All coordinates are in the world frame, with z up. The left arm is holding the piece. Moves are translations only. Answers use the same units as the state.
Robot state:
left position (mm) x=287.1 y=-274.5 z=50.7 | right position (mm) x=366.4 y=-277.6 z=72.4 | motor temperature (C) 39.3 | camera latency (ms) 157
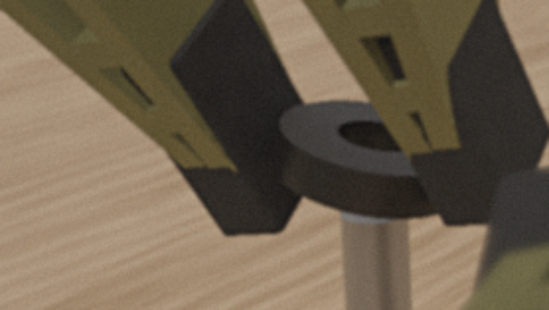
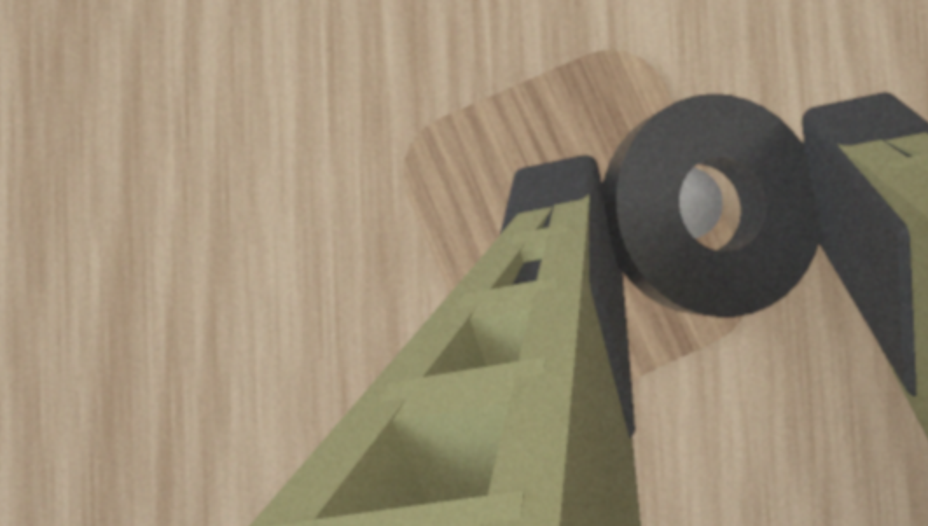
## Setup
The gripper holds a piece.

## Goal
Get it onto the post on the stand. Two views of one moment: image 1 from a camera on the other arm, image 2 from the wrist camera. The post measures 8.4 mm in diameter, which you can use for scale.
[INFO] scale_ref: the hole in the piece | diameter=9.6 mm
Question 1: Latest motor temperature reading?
39.3 C
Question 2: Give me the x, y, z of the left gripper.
x=287.1 y=-274.5 z=50.7
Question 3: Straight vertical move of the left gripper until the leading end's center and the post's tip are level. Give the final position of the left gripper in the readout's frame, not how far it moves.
x=287.1 y=-274.5 z=46.2
